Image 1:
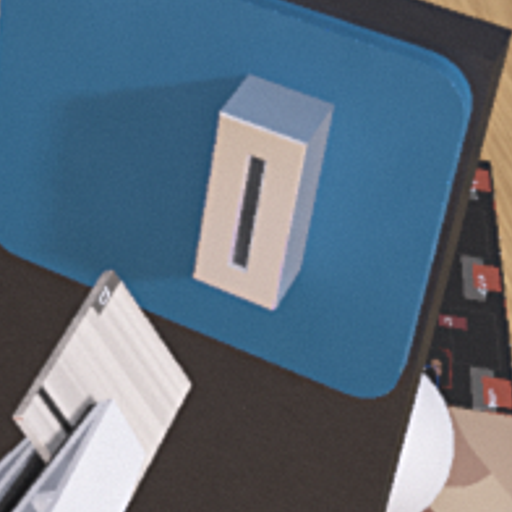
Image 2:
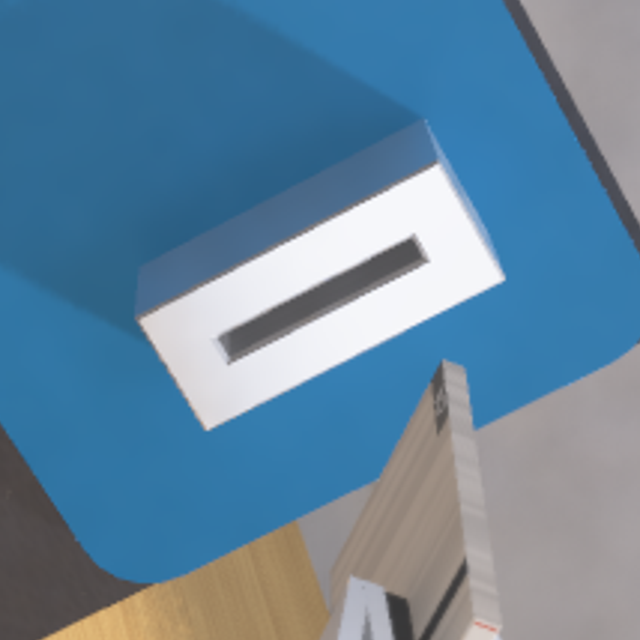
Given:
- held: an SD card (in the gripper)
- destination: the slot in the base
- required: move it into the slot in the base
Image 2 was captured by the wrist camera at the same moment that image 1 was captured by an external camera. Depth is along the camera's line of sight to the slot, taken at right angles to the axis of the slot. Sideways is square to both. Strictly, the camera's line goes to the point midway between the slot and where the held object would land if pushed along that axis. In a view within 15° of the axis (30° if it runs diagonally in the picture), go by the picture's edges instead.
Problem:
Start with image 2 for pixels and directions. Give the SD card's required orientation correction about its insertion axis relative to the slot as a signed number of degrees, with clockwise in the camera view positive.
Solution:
38°

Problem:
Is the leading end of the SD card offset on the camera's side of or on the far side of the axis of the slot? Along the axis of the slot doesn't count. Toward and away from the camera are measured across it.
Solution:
camera's side

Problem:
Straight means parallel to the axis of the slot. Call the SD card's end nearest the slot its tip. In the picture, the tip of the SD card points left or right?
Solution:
right

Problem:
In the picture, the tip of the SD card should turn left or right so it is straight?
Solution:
left

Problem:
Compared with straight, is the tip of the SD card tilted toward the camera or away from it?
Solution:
The tip is tilted 4° toward the camera.

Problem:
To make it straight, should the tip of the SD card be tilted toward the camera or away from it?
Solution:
The tip should be tilted 4° away from the camera.

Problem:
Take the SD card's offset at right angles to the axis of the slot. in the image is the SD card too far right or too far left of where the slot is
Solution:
too far right

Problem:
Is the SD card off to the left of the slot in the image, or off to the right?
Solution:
It's off to the right.
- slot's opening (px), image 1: (246, 214)
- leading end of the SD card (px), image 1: (148, 328)
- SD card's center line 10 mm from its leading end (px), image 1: (122, 372)
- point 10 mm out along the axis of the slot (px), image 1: (225, 246)
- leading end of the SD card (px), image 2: (395, 471)
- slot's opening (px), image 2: (319, 300)
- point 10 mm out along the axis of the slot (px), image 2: (325, 341)
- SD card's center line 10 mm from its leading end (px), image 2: (400, 545)
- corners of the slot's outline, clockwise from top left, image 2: (216, 339), (412, 239), (424, 259), (228, 359)
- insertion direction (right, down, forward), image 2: [-0.01, -0.26, 0.97]
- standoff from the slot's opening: 41.0 mm
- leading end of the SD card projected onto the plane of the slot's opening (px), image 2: (357, 272)
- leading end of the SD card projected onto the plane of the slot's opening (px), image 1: (246, 190)
